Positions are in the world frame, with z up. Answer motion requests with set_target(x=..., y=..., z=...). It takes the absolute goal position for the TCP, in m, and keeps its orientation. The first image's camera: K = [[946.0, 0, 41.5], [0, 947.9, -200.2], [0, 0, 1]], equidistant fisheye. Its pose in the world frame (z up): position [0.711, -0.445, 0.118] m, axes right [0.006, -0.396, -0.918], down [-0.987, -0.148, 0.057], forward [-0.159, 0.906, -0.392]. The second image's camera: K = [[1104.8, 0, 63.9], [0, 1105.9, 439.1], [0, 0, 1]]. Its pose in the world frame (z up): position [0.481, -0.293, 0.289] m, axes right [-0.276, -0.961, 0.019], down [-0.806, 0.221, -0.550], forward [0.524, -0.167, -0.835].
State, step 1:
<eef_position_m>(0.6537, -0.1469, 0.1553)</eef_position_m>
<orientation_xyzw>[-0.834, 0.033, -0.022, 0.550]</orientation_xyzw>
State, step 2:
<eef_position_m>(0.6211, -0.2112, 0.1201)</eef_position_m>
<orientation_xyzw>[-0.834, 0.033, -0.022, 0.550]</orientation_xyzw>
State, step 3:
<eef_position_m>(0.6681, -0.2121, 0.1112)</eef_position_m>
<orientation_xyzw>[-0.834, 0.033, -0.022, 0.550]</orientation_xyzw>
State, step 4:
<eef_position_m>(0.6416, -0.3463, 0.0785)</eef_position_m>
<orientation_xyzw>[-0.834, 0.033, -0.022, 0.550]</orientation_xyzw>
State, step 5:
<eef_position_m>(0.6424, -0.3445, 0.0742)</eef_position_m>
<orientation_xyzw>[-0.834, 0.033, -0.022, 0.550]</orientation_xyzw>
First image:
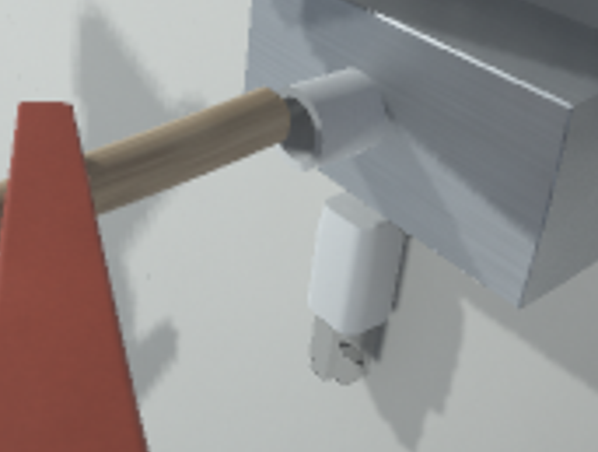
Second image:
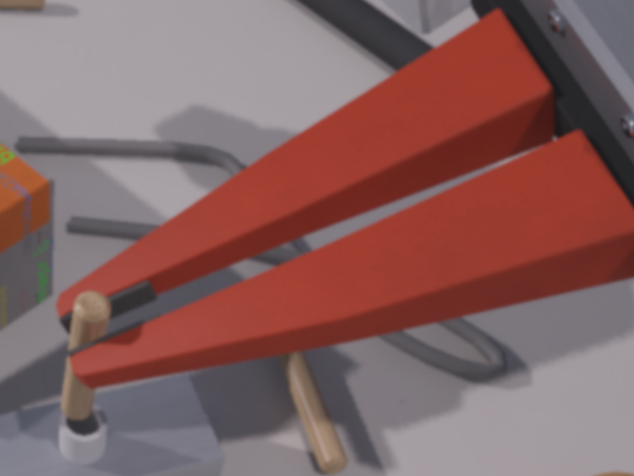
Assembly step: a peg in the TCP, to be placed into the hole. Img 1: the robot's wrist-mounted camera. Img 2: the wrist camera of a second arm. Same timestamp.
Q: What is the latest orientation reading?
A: [-0.834, 0.033, -0.022, 0.550]
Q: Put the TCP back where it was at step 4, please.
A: set_target(x=0.6416, y=-0.3463, z=0.0785)
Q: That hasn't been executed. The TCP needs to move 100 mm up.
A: set_target(x=0.6424, y=-0.3445, z=0.1742)
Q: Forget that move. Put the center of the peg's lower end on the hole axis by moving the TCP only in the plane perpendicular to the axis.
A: set_target(x=0.6394, y=-0.3458, z=0.0742)
